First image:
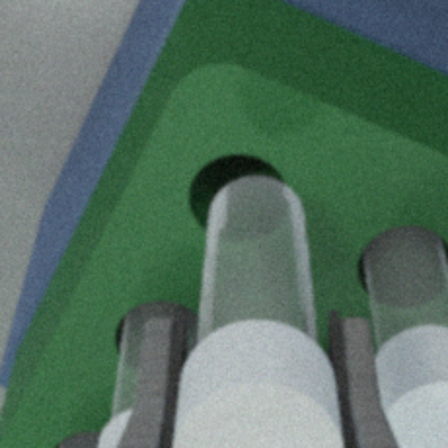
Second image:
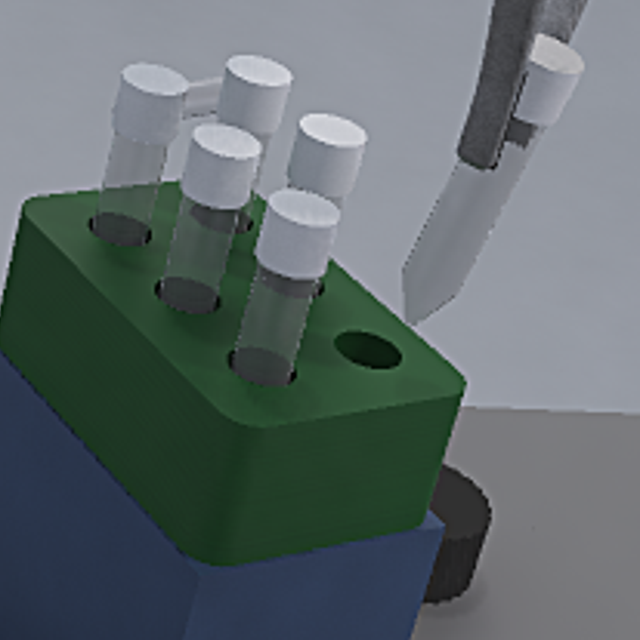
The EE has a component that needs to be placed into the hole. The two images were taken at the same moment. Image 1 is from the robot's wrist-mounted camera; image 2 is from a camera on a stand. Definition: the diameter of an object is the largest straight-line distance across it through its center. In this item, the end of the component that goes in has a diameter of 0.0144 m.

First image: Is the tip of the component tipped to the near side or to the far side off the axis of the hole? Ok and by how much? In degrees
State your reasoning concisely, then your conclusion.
If it were straight, the component would be seen about 29° from end-on
It's seen about 19° from end-on
Its tail end leans 29 - 19 = 10° to the near side, so its tip points to the far side
Answer: 10° to the far side
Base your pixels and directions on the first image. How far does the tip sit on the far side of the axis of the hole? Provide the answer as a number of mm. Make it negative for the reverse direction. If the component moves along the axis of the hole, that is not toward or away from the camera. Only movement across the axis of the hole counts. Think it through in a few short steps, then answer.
The first image: tip at (256, 192), hole at (238, 198)
The second image: tip at (409, 320), hole at (367, 349)
Let g be the gap along the axis, d the offset away from the first image's camera, and s the offset to the right in the first image
s ≈ 3.0 mm
In the first image it looks -0.9 mm out along the axis: 0.49 g + 0.87 d - 0.01 s = -0.9
In the second image it looks 9.9 mm out along the axis: 0.87 g + 0.16 d - 0.46 s = 9.9
Solving: g = 14.7 mm, d = -9.3 mm
Answer: -9.3
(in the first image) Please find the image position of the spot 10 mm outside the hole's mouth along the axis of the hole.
(238, 227)
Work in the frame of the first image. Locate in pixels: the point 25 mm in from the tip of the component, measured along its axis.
(256, 251)
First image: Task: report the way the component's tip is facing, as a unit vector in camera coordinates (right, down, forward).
[0.00, -0.32, 0.95]
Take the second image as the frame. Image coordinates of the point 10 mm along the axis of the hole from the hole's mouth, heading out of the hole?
(377, 316)
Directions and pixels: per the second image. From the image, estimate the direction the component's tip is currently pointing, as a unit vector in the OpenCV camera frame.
[-0.31, 0.83, 0.47]
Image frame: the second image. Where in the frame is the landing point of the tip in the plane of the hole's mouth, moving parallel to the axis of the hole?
(395, 370)
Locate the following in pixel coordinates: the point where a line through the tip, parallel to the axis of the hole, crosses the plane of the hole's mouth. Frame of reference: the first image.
(255, 151)
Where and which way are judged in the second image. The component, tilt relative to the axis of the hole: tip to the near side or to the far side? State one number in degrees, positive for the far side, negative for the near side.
3
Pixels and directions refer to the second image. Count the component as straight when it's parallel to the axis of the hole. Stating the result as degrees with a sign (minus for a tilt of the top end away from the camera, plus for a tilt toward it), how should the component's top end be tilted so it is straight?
-3°
